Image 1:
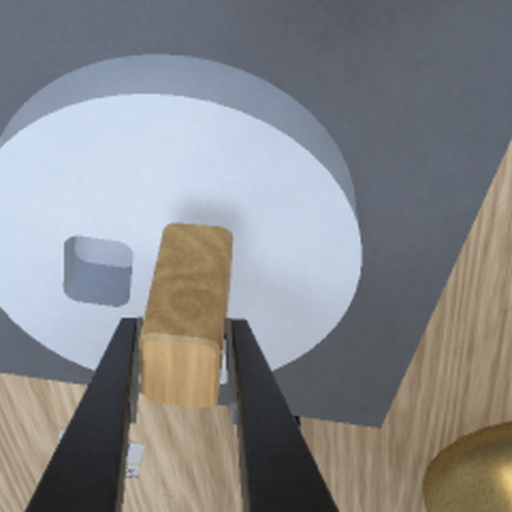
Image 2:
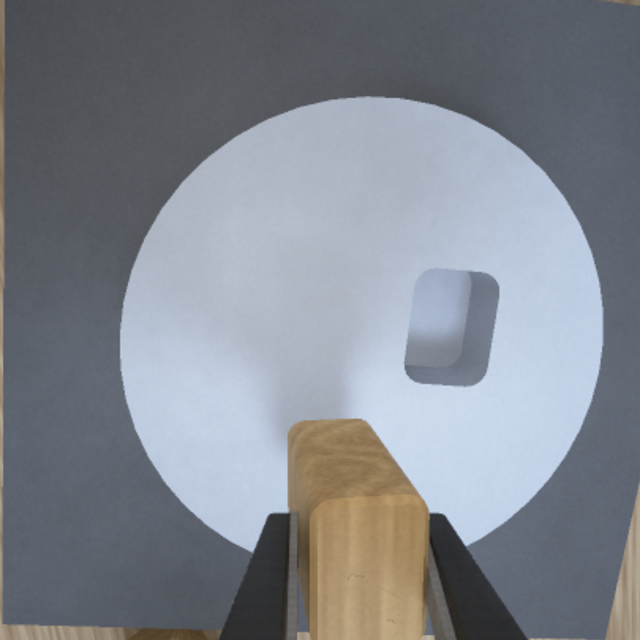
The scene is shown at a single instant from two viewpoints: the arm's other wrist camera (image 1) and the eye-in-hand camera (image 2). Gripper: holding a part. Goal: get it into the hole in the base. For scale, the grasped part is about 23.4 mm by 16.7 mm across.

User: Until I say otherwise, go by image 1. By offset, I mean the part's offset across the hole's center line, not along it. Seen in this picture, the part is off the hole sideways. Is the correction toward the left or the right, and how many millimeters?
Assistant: Toward the left, 25.1 mm

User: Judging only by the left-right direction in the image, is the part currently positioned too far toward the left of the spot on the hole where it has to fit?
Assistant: No

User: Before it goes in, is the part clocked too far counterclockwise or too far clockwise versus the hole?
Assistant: counterclockwise

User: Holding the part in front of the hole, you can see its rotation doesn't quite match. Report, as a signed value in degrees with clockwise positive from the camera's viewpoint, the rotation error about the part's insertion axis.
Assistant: -6 degrees

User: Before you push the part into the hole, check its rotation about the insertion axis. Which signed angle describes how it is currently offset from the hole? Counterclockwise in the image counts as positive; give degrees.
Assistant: +6°

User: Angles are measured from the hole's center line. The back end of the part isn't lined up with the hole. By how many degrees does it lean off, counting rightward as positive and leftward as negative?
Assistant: -2°

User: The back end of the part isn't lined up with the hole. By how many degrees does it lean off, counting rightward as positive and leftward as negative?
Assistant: -2°

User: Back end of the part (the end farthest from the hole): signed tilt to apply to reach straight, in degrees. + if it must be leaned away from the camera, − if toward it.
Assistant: -2°

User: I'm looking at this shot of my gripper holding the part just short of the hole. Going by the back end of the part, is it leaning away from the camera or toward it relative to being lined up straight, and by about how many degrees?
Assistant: Away from the camera, 2°

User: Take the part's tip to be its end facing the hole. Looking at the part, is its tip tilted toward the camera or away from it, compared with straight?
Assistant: toward

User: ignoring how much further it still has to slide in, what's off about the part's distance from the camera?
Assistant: it's too close

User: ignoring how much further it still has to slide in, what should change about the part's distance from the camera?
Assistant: make it farther
